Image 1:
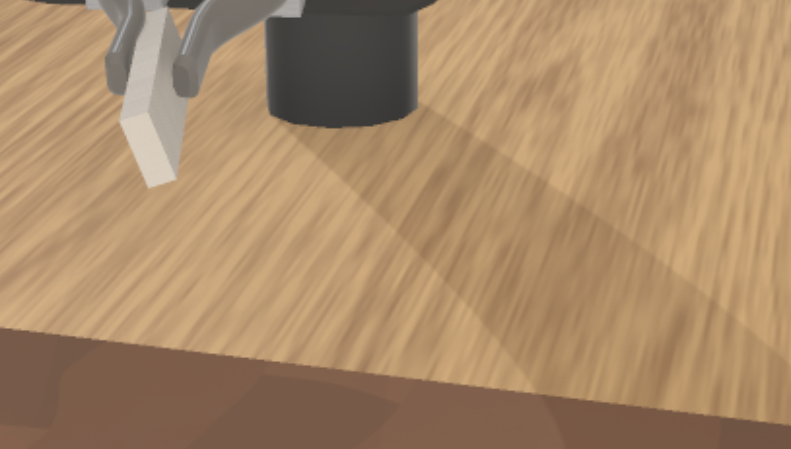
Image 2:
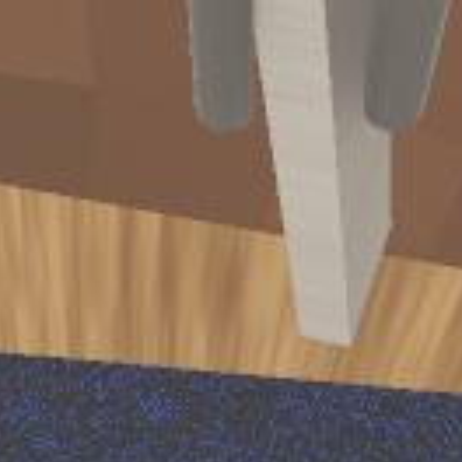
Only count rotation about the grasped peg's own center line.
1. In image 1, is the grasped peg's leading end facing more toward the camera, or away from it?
Toward
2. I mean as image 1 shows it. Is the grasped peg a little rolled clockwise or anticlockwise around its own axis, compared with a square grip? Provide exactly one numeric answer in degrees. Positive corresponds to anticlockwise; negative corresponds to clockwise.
+18
